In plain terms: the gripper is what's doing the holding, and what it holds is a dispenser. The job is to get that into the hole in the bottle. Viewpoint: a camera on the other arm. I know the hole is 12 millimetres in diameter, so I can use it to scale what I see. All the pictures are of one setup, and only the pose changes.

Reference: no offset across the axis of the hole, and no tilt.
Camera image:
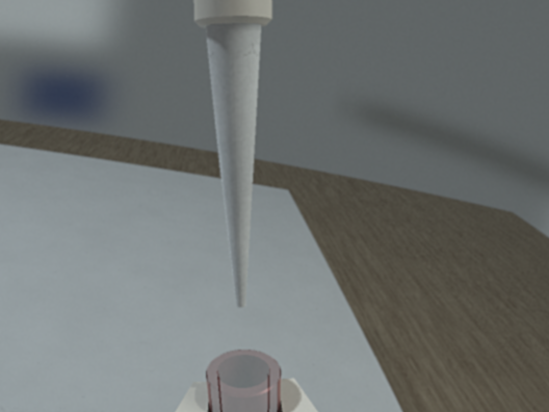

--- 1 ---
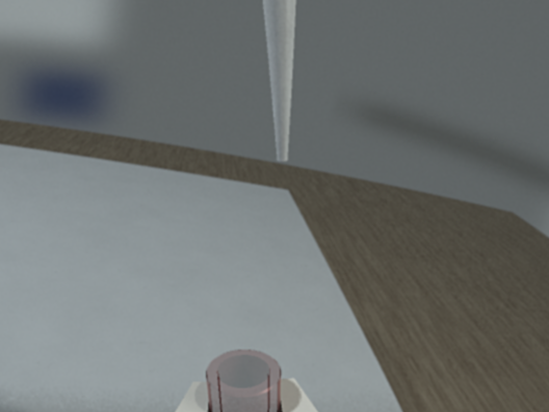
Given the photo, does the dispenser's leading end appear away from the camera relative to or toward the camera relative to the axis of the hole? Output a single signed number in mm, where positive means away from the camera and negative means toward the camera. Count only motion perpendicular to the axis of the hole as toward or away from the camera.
+6.3
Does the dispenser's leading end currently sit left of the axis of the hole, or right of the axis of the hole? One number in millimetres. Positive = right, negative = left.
+8.6
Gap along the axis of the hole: 46.2 mm

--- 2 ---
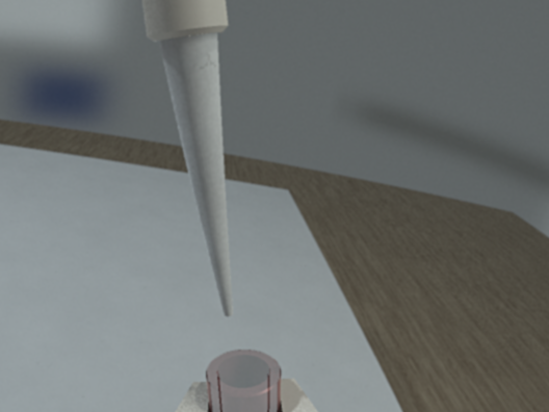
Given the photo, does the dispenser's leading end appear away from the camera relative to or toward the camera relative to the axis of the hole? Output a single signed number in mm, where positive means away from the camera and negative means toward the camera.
-0.7
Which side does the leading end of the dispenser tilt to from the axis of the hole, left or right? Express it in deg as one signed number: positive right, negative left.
+5
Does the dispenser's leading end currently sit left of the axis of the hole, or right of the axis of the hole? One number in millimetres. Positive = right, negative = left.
-2.6
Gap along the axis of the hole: 16.1 mm

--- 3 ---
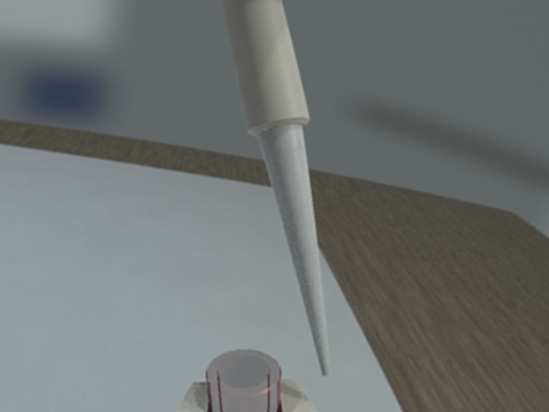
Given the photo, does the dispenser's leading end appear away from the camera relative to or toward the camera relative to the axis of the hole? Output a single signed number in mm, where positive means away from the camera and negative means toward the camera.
-1.3
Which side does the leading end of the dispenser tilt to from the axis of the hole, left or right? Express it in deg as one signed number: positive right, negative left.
+12
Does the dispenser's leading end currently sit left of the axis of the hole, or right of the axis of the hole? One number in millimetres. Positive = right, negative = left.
+18.6
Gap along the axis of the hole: 0.5 mm

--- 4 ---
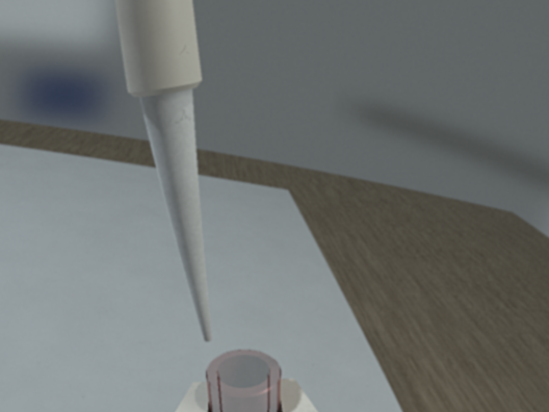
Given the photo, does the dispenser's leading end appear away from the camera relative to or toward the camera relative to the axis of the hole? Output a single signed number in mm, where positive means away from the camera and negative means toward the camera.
+3.8
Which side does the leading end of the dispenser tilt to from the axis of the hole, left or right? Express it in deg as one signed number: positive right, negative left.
+5
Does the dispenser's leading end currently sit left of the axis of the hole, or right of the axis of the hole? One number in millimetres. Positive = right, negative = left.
-7.5
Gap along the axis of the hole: 6.8 mm

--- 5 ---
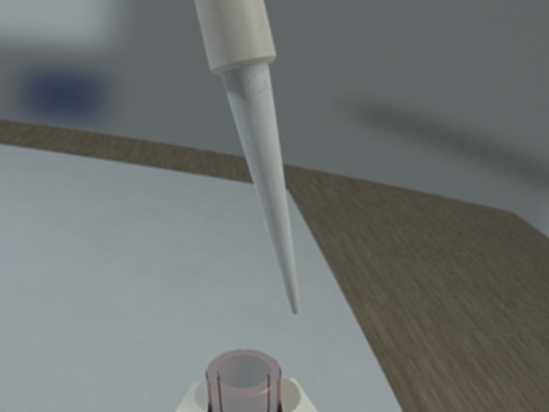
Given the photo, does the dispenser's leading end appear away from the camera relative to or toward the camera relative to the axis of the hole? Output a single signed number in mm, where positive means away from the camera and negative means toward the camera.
+7.5
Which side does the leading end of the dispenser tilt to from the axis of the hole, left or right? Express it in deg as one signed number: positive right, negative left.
+11
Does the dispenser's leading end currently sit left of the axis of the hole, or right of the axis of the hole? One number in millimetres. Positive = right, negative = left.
+11.9
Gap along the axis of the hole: 11.2 mm

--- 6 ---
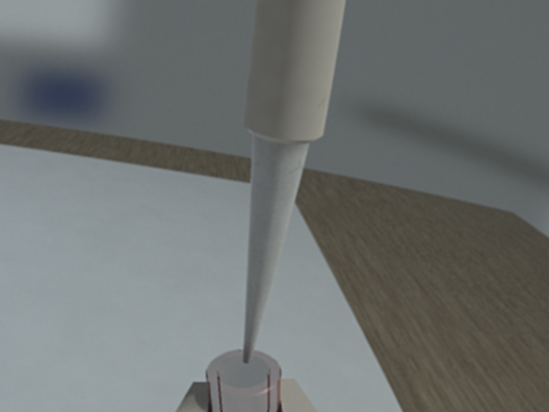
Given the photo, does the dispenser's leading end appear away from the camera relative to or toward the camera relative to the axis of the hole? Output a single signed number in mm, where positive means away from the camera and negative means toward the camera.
+2.8
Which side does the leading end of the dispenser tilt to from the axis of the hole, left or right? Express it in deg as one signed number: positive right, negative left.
-7
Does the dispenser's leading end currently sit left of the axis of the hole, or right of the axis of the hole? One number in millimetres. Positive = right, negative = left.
+0.9
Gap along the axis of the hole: 0.7 mm

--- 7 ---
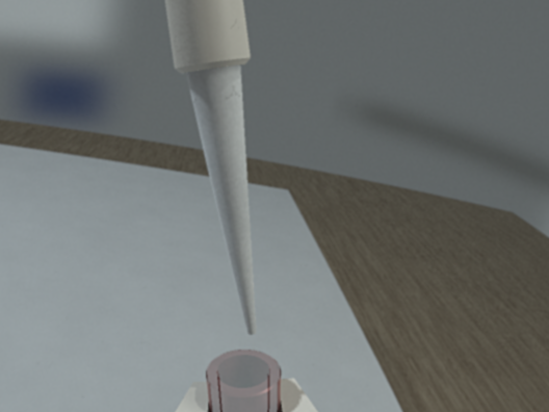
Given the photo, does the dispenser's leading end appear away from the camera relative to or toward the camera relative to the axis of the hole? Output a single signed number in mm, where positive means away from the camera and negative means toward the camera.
+0.4
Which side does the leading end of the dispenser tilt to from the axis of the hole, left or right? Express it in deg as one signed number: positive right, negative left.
+6
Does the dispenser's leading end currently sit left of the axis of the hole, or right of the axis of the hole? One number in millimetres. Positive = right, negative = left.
+2.1
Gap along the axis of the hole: 10.5 mm
